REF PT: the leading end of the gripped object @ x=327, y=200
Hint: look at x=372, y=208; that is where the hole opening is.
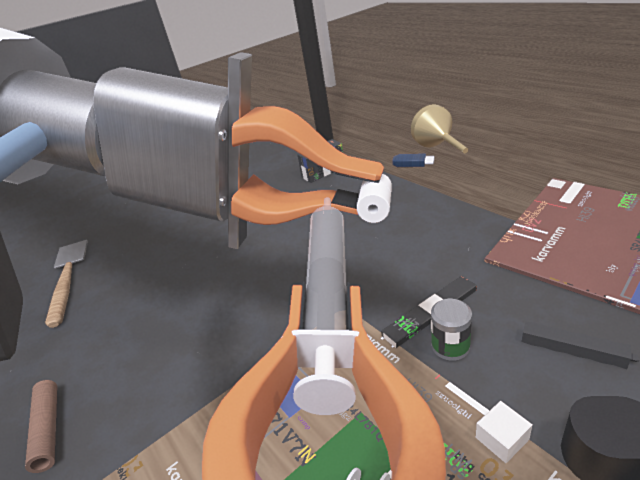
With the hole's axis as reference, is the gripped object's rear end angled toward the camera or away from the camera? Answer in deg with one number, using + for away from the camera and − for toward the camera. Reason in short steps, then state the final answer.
If it were straight, the gripped object would be seen about 28° from end-on
It's seen about 32° from end-on
Its rear end leans 32 - 28 = 4° away from the camera, so its tip points toward the camera
Final answer: 4
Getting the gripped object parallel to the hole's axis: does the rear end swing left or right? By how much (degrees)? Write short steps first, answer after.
Tip at x=327, y=200
50 mm back along its center line: x=326, y=277
If it were straight, that would be at x=303, y=265
The difference has a component of 24.4 px right
At about 2.91 px/mm, that's 24.4 / 2.91 = 8.4 mm
Its rear end leans asin(8.4 / 50) = 10° that way, so its tip points left
Final answer: left, 10 degrees
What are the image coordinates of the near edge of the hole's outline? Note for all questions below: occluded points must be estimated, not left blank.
x=374, y=204
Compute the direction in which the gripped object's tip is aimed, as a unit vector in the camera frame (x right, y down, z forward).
[0.02, -0.61, 0.79]
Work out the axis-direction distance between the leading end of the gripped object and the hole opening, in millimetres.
2.7 mm
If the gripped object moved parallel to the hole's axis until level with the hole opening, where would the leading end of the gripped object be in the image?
x=328, y=197
